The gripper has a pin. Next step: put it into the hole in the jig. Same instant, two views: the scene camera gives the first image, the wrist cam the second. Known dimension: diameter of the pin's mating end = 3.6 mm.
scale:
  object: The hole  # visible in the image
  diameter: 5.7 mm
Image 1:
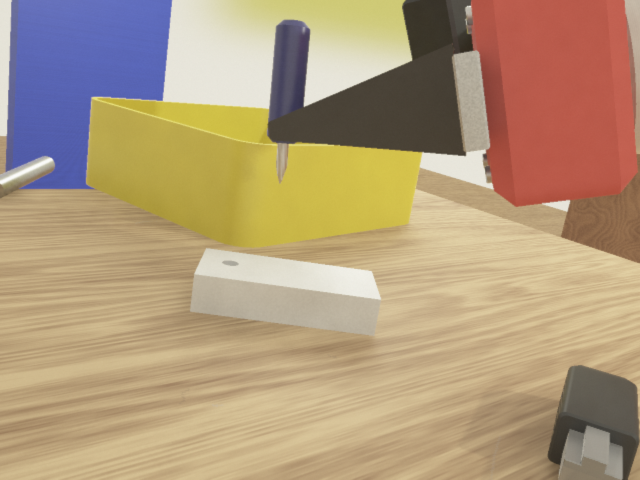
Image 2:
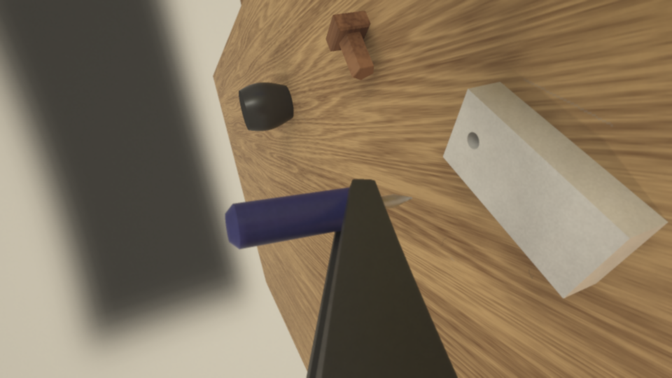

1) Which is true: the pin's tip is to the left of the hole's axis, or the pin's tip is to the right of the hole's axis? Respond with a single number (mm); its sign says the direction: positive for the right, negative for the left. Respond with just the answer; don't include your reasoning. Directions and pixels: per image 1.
12.6

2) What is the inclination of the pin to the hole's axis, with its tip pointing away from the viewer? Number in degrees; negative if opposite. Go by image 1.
-7

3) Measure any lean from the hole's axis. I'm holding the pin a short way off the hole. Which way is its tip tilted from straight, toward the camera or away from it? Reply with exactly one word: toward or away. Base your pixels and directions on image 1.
toward

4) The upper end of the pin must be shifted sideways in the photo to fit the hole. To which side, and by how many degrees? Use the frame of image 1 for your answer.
Right, 3°

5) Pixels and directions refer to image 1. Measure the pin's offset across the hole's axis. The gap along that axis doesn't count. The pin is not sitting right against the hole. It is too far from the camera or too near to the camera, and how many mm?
Too near to the camera, by 2.6 mm.
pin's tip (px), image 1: (280, 183)
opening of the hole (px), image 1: (230, 263)
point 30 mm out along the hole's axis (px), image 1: (241, 175)
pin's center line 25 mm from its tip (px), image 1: (286, 104)
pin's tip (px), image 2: (411, 197)
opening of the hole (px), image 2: (473, 140)
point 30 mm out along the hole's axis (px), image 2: (391, 162)
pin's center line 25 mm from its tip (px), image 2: (329, 211)
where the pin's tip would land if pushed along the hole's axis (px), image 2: (495, 172)
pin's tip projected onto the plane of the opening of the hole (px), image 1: (267, 270)

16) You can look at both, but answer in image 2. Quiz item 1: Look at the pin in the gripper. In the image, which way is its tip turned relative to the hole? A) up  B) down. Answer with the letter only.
B

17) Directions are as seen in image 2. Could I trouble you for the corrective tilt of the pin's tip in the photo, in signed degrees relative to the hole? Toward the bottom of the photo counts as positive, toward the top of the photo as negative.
-7°
